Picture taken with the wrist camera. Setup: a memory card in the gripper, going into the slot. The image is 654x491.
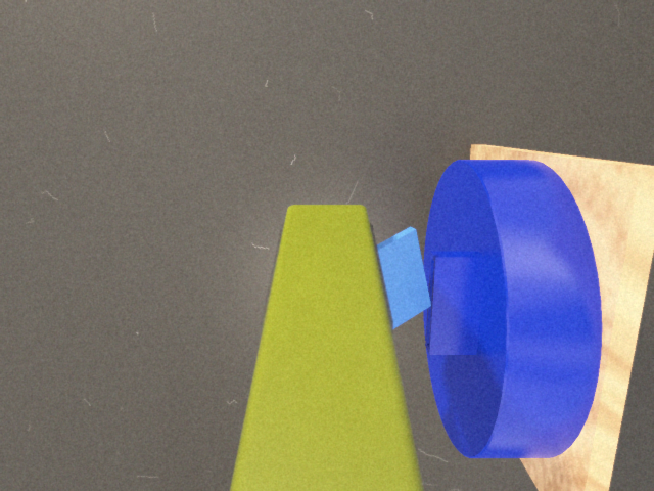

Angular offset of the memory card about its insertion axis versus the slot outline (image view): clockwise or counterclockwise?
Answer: clockwise

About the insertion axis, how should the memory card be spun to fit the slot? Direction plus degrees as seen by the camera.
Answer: CCW 12°

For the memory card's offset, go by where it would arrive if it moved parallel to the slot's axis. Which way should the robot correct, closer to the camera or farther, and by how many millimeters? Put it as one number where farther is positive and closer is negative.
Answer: +7.9 mm

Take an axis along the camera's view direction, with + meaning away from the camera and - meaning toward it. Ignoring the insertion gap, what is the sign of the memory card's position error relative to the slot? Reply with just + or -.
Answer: -

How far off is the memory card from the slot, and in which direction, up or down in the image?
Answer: 9.4 mm up

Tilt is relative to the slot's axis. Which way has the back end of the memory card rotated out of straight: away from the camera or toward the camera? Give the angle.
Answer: Toward the camera, 17°

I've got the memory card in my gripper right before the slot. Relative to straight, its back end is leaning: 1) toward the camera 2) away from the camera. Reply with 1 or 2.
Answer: 1
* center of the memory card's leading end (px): [421, 267]
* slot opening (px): [430, 303]
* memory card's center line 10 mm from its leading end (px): [390, 286]
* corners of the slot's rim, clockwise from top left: [431, 257], [434, 261], [428, 347], [426, 342]
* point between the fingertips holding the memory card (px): [327, 301]
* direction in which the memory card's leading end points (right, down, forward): [0.85, -0.45, 0.29]
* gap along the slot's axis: 0.37 cm
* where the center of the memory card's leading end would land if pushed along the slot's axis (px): [436, 267]
